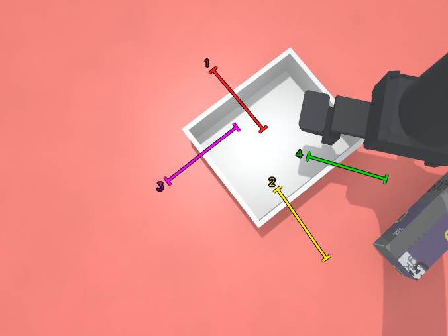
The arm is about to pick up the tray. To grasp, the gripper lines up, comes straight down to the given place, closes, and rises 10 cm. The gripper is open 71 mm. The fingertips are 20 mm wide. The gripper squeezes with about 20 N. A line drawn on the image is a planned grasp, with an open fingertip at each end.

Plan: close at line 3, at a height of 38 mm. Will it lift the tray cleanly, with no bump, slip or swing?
Yes
